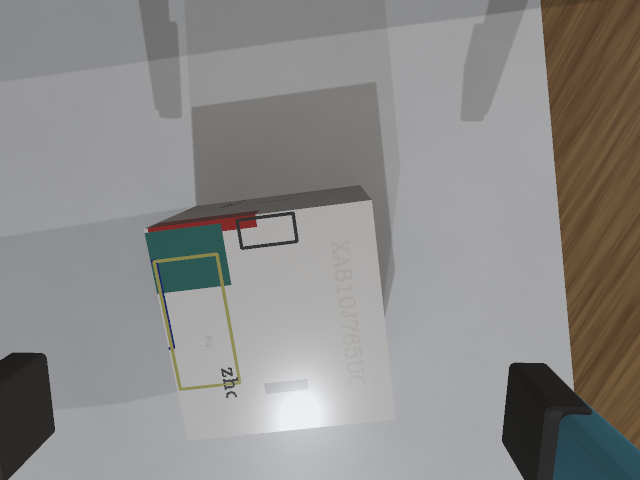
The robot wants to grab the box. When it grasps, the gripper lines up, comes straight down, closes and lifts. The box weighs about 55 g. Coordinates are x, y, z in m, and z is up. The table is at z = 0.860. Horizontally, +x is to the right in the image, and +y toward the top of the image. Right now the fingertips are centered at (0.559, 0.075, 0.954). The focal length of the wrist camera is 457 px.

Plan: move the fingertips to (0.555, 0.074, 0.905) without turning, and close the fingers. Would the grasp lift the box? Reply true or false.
true
